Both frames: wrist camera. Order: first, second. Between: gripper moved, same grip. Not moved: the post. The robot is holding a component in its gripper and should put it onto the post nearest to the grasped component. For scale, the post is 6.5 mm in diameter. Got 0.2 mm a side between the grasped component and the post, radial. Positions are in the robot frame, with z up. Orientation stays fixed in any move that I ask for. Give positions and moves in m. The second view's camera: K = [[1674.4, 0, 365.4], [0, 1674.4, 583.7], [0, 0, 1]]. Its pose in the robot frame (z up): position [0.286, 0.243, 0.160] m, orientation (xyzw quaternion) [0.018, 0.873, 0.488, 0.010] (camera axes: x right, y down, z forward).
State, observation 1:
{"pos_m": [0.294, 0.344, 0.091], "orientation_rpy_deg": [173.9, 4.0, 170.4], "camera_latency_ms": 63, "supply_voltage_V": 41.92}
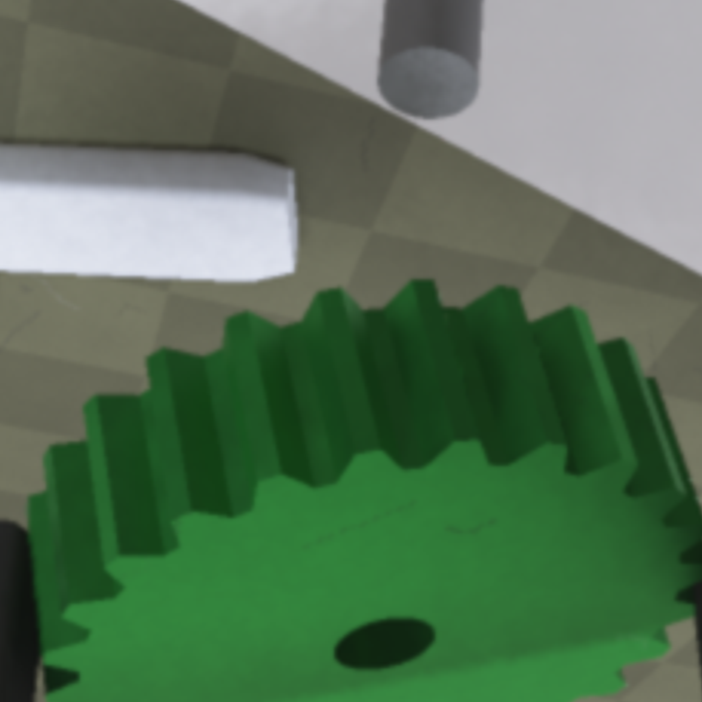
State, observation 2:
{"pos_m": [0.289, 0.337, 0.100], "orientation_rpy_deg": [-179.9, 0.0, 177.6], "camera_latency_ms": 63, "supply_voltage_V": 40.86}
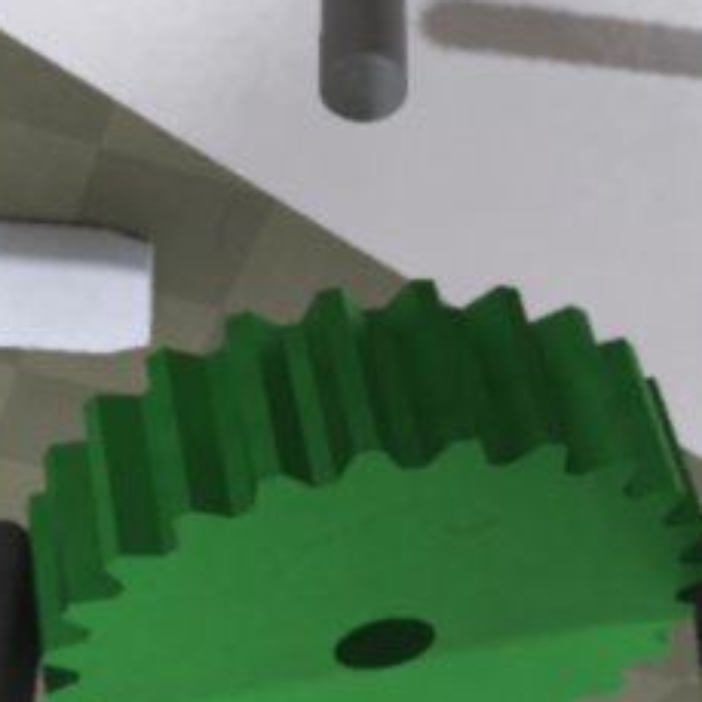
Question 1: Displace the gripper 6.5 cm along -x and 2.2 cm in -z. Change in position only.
[-0.065, 0.000, -0.022]
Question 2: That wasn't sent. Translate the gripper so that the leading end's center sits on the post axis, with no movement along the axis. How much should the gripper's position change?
[-0.001, -0.010, 0.000]
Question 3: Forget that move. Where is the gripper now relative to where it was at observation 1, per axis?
[-0.005, -0.007, 0.009]
